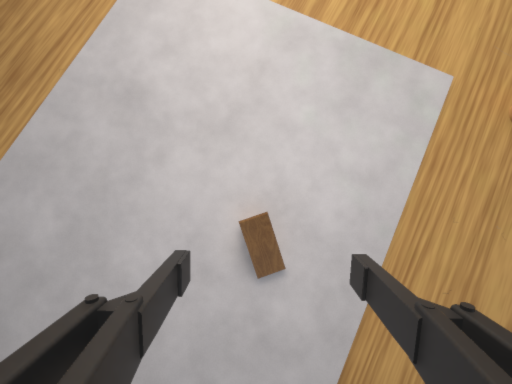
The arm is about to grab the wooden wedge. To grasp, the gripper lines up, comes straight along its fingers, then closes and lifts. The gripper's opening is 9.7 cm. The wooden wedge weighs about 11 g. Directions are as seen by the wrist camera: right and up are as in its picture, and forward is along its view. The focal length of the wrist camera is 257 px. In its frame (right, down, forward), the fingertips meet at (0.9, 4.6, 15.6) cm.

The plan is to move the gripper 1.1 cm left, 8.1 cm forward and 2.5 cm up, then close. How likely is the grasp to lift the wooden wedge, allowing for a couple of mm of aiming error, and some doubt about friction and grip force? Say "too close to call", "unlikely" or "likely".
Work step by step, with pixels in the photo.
Open fingertips: (201, 213) and (306, 215)
Their height above the table: 1.5 cm
Way in: clear.
The fingers overlap it by 0.9 cm from their tips.
Width at the pads: 3.0 cm
Once gripped, the pads press on it about 10° from head-on.
Weight: about 11 g
Center of mass: (260, 238)
The pads can hold that.
Answer: likely
